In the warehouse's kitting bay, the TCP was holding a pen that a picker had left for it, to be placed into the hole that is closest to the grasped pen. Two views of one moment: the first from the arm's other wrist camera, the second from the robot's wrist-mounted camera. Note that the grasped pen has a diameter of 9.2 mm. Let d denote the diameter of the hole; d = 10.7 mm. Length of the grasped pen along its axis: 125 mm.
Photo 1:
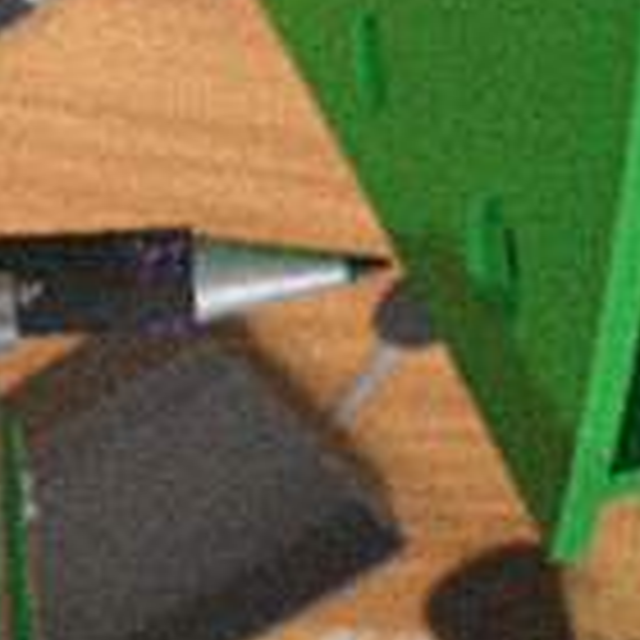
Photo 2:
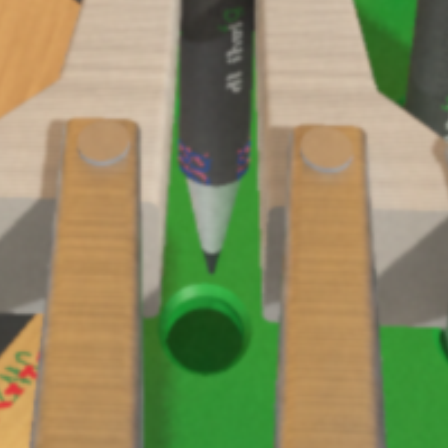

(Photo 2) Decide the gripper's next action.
Swing the pen's rear end 8 deg closer to the camera, pivoting on its leading end. Shift the pen 0.7 mm left and 1.5 mm closer to the camera. Then slide it straight in.
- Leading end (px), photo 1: (392, 263)
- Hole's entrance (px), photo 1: (492, 260)
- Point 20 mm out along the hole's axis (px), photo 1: (274, 300)
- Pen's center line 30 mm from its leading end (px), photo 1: (49, 284)
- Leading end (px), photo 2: (211, 271)
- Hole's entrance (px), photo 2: (204, 327)
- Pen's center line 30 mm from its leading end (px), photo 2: (216, 75)
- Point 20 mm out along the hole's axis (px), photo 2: (206, 222)
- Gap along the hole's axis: 9.0 mm
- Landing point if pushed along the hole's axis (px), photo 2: (210, 317)
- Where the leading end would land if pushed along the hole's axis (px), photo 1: (487, 245)

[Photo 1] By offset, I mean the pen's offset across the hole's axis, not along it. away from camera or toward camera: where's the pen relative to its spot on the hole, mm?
away from camera, 0.7 mm
